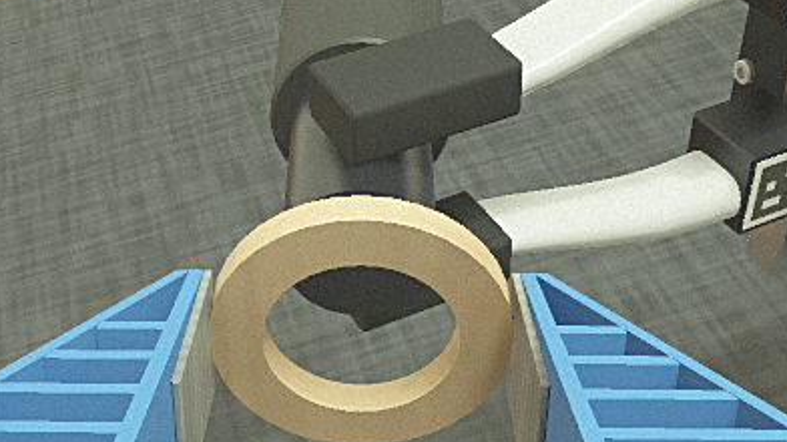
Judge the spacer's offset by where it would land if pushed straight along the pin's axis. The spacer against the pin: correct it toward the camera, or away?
away
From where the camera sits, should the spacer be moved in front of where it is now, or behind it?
behind
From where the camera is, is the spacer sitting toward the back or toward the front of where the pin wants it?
front
